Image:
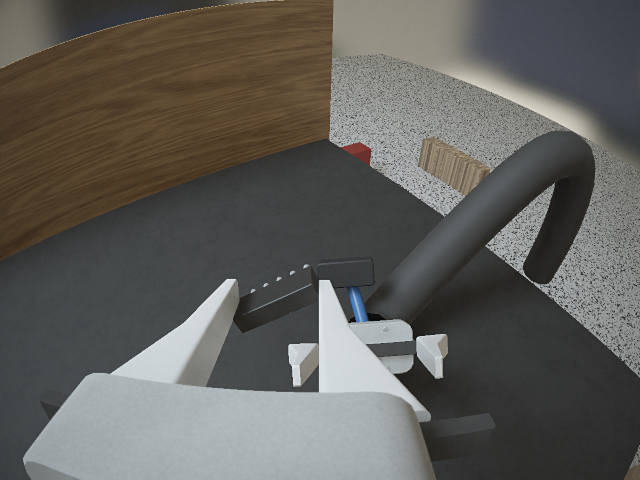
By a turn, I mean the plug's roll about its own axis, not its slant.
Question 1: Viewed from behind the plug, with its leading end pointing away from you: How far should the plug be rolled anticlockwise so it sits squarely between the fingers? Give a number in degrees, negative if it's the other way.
-26
